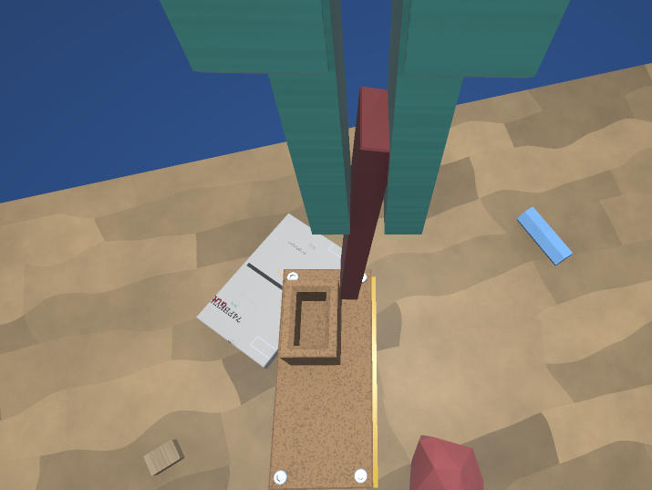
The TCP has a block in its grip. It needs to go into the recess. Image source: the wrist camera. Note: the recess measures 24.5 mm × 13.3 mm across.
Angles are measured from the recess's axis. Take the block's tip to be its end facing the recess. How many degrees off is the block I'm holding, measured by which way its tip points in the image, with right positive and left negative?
-8°

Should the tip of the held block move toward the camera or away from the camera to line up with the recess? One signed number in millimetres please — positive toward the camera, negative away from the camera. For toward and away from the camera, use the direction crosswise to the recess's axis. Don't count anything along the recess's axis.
10.5

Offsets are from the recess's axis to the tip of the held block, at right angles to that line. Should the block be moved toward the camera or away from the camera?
toward the camera

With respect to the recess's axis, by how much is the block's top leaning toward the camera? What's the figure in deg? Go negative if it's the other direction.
-1

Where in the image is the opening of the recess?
(309, 316)

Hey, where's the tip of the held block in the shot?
(348, 280)

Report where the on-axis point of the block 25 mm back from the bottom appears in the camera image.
(353, 252)

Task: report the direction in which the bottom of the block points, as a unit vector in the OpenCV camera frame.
[-0.15, 0.36, 0.92]

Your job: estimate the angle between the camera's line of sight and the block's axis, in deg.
25

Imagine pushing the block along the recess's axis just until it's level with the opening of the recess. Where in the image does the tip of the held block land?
(348, 281)

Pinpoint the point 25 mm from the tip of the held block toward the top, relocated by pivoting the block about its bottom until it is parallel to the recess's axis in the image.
(345, 256)
